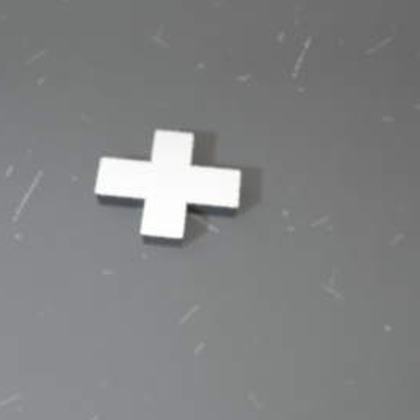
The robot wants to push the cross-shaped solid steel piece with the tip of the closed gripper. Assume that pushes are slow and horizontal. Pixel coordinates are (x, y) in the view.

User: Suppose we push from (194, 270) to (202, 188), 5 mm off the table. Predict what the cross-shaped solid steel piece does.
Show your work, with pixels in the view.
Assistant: In the view, it goes mostly up.
The center of mass is at (168, 188).
The push's line passes right of the center of mass.
Pushing up, right of the center of mass, turns it counterclockwise.
Answer: It slides, and turns counterclockwise by about 30° (seen from above).
